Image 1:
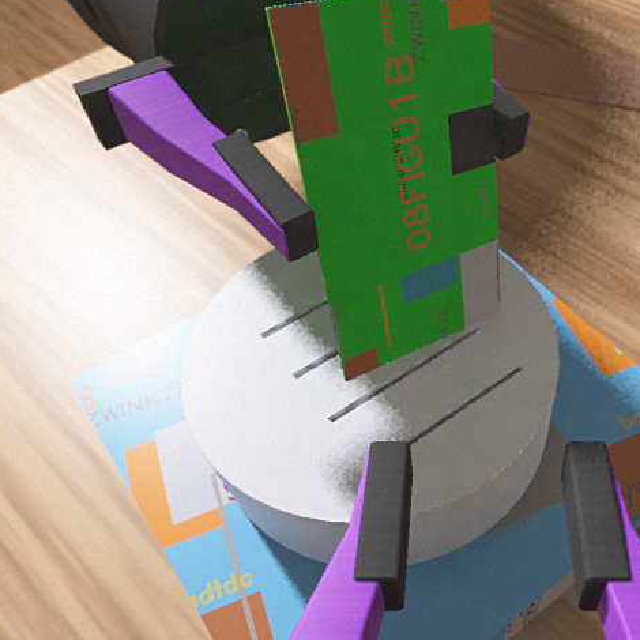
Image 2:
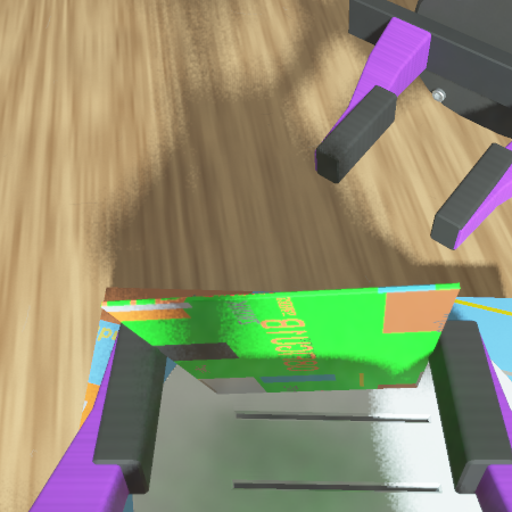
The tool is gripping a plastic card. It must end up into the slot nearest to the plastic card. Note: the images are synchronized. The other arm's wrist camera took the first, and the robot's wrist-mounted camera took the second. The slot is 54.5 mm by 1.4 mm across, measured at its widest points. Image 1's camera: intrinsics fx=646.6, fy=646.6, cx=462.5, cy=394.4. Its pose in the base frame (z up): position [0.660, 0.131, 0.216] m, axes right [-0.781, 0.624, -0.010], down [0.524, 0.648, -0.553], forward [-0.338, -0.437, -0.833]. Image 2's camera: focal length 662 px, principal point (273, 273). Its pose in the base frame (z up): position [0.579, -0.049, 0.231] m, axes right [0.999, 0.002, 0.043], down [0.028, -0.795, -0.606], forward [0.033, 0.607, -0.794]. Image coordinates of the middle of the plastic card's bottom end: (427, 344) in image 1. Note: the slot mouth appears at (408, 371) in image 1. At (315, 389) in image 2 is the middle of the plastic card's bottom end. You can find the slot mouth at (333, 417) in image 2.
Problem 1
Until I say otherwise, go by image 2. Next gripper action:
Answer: Swing the plastic card's upper end 5° to the right and 20° away from the viewer, pivoting on its tip. Move the plastic card 6.4 mm to the right and 1.2 mm toward the viewer. Then slide it straight in.
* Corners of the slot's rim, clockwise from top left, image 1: (332, 417), (475, 326), (478, 329), (335, 420)
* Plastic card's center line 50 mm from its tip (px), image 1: (407, 167)
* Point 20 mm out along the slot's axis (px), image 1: (402, 328)
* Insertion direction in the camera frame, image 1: [0.01, 0.55, 0.83]
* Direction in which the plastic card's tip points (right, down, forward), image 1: [0.07, 0.81, 0.59]
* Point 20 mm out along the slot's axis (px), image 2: (342, 383)
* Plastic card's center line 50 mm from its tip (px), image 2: (297, 348)
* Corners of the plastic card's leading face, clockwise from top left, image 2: (222, 391), (411, 384), (411, 388), (222, 394)
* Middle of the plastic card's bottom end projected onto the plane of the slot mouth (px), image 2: (311, 407)
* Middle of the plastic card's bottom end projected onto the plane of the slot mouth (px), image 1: (429, 367)
